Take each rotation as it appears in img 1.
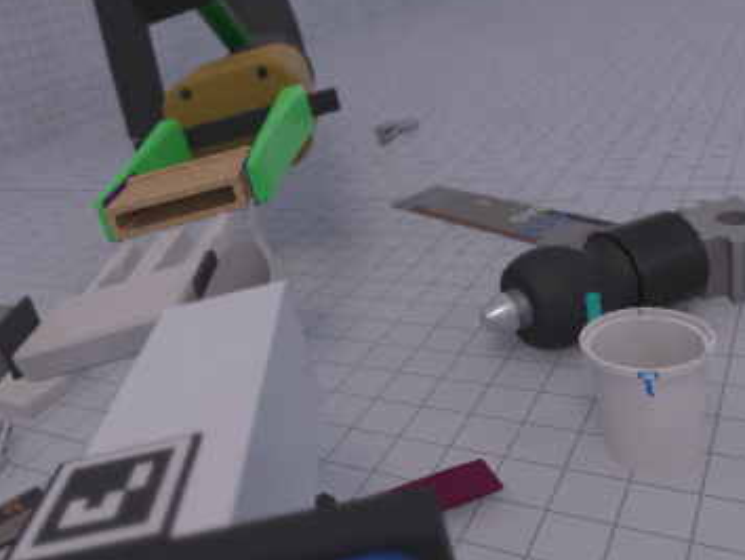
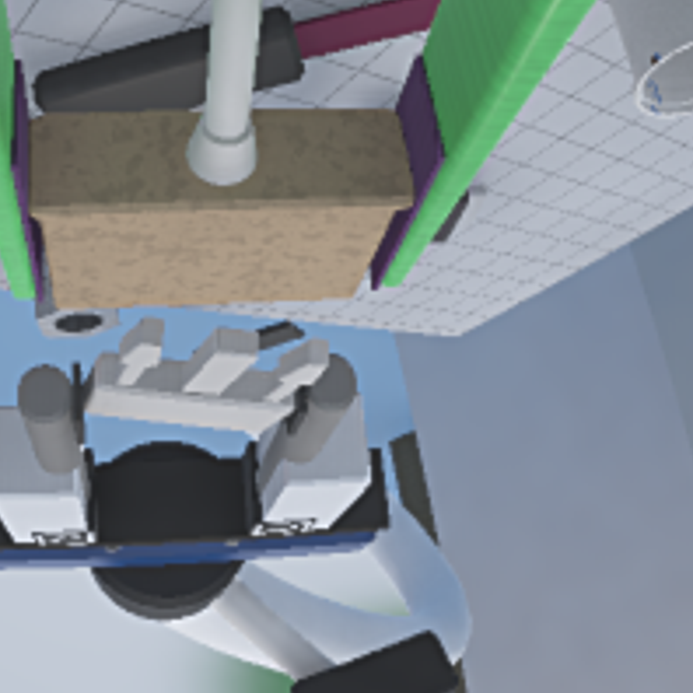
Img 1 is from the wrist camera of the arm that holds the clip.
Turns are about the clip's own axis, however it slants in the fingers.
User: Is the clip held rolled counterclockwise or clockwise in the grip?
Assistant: counterclockwise
